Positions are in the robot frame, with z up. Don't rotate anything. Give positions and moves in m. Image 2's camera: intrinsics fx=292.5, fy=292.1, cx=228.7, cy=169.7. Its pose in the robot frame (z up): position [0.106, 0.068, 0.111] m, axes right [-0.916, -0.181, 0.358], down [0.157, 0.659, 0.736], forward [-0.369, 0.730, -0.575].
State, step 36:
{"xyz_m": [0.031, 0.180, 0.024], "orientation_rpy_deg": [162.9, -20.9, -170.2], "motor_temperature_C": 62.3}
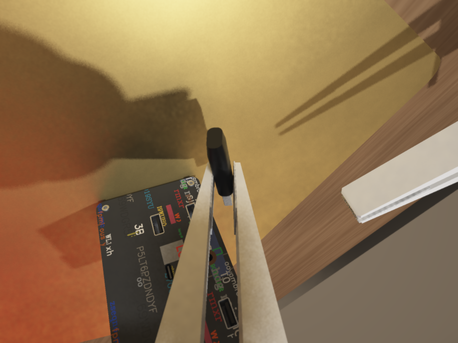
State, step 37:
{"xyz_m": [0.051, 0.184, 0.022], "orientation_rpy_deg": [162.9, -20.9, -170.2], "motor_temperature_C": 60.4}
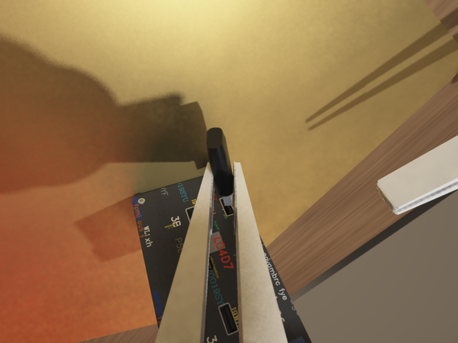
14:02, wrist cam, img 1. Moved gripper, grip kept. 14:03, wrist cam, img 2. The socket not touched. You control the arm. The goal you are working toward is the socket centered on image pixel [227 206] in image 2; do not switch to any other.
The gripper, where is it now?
[0.051, 0.184, 0.022]

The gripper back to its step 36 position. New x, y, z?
[0.031, 0.180, 0.024]

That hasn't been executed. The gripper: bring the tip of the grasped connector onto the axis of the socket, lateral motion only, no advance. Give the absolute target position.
[0.052, 0.184, 0.022]

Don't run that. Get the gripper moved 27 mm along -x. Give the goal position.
[0.024, 0.184, 0.022]

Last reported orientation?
[162.9, -20.9, -170.2]
